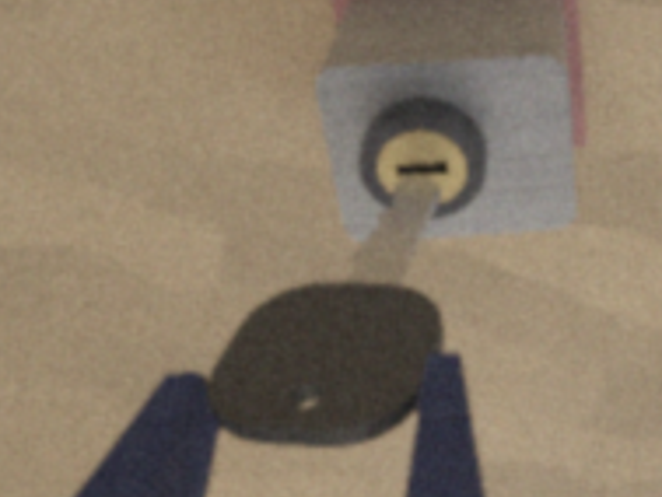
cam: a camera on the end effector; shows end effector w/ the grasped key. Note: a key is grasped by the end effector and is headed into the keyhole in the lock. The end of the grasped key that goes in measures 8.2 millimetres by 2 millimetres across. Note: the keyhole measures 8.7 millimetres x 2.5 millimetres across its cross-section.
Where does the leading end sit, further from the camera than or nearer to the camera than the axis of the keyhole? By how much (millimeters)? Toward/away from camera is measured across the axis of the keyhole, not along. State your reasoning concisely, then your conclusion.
Leading end at (420, 179), keyhole at (422, 169)
Gap along the axis ≈ 3.1 mm
Pushed straight in, it lands at (422, 169)
Its miss has a component of 0.7 px further from the camera
Scale that way ≈ 5.14 px/mm
Offset = 0.7 / 5.14 = 0.1 mm
Answer: Further, 0.1 mm

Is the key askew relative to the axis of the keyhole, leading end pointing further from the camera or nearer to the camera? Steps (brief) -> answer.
Leading end at (420, 179)
50 mm back along its center line: (307, 404)
If it were straight, that would be at (381, 392)
The difference has a component of 26.5 px further from the camera
At about 6.03 px/mm, that's 26.5 / 6.03 = 4.4 mm
Its rear end leans asin(4.4 / 50) = 5° that way, so its leading end points nearer to the camera
Answer: Nearer

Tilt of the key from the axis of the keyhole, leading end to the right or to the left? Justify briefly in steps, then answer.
Leading end at (420, 179)
50 mm back along its center line: (307, 404)
If it were straight, that would be at (381, 392)
The difference has a component of 70.8 px to the left
At about 8.37 px/mm, that's 70.8 / 8.37 = 8.5 mm
Its rear end leans asin(8.5 / 50) = 10° that way, so its leading end points to the right
Answer: Right
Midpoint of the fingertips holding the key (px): (323, 386)
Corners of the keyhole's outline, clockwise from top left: (394, 164), (448, 160), (449, 173), (396, 177)
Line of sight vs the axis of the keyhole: 32°
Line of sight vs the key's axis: 38°
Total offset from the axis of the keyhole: 0.1 mm
